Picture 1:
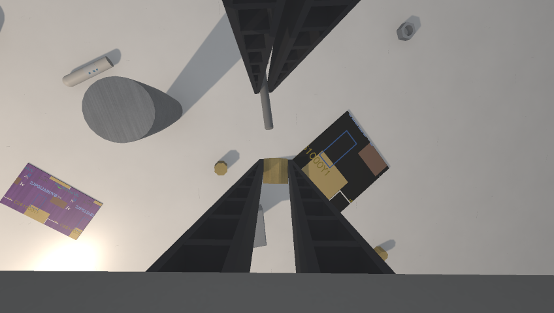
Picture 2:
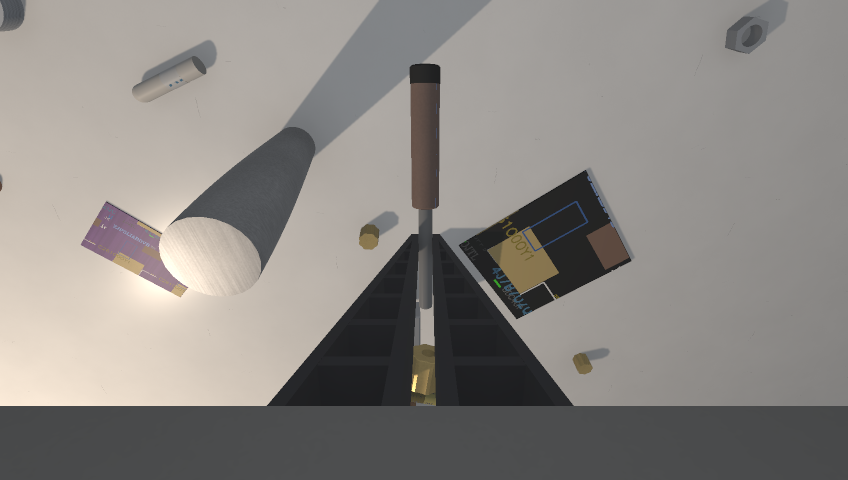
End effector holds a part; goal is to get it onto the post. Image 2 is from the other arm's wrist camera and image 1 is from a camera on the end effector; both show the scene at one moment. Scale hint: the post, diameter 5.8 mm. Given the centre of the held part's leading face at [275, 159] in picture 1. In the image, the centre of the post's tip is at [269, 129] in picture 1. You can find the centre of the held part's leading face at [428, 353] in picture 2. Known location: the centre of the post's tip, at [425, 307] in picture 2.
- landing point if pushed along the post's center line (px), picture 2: [428, 310]
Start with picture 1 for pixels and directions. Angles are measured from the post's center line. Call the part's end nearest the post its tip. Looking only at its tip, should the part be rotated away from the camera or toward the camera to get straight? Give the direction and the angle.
Toward the camera, 3°
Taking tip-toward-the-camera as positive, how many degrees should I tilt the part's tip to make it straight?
3 degrees
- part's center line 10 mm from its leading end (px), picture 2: [425, 372]
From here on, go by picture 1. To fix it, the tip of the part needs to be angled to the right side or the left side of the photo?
It needs to be angled to the left side.
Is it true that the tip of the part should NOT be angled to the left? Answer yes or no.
no
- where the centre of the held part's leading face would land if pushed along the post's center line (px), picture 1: [271, 127]
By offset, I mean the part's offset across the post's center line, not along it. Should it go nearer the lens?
No
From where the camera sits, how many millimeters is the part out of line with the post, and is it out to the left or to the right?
1.7 mm, to the right
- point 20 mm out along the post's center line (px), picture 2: [425, 347]
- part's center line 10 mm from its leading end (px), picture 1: [275, 174]
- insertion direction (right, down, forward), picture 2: [0.00, -0.96, -0.28]
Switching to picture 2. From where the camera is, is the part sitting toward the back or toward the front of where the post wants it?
front
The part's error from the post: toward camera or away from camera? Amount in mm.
Toward camera, 3.9 mm.
